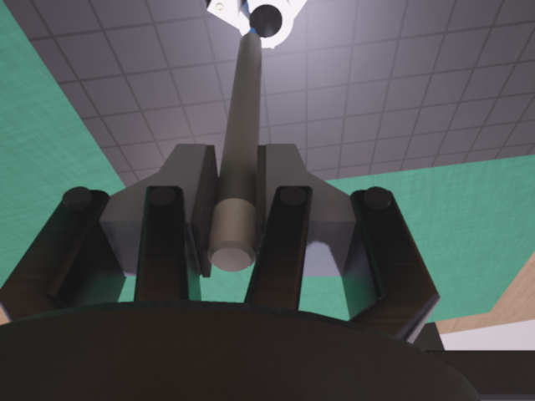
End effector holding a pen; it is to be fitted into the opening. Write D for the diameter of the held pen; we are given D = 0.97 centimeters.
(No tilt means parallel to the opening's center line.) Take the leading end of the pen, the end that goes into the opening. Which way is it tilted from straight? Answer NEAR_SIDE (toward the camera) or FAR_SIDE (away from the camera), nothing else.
FAR_SIDE

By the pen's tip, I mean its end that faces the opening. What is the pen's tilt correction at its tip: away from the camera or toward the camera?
The tip needs 10.4° toward the camera.

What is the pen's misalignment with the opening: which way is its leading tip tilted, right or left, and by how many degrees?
Right, 3.8 degrees

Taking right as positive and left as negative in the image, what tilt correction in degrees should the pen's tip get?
-3.8°

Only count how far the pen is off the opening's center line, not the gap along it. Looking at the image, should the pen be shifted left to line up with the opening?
No

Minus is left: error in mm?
-6.6 mm
